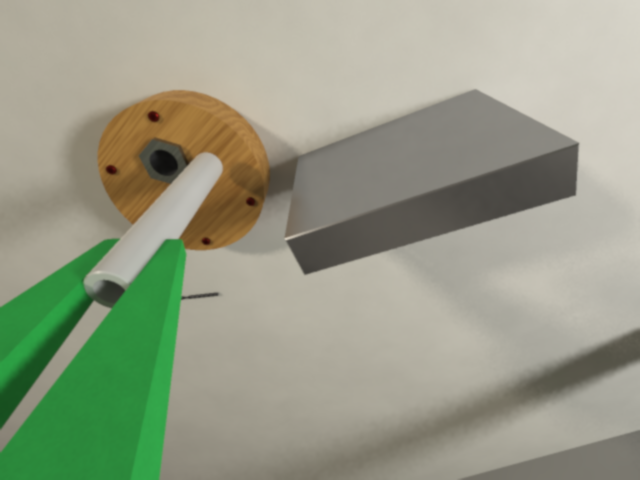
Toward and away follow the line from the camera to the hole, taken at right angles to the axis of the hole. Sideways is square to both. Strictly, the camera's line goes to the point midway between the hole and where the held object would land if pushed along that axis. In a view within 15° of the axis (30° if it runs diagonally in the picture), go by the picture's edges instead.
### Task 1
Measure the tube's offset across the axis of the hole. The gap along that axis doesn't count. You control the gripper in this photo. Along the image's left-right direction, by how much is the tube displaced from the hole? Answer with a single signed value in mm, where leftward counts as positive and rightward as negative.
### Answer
-18 mm

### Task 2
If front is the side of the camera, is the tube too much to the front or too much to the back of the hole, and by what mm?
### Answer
Too much to the front, 21 mm.

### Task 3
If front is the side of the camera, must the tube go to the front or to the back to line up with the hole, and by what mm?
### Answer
To the back, 21 mm.

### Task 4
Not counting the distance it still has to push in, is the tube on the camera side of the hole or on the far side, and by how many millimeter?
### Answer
On the camera side, 21 mm.
